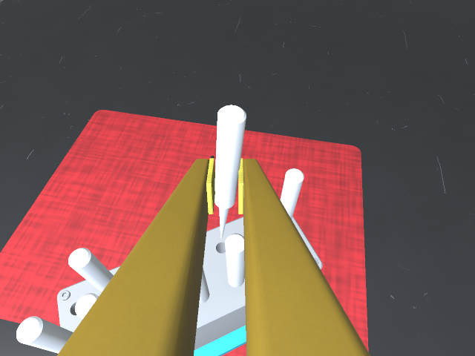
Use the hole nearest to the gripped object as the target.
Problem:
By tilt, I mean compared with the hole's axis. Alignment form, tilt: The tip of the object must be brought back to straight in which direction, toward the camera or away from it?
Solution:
The tip must be brought back 2° away from the camera.
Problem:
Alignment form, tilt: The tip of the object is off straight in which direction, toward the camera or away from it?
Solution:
The tip is off straight by 2° toward the camera.
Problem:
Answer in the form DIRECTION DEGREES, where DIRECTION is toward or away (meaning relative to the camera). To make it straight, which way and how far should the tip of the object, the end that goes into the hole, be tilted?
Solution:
away 2
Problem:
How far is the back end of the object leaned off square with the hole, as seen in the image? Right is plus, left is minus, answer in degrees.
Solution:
5°
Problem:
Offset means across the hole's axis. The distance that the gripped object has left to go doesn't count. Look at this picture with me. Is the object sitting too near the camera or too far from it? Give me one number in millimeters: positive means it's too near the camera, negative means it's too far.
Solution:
+5.0 mm
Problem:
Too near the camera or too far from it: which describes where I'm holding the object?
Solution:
Too near the camera.
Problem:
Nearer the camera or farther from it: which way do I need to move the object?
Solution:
Farther from it.
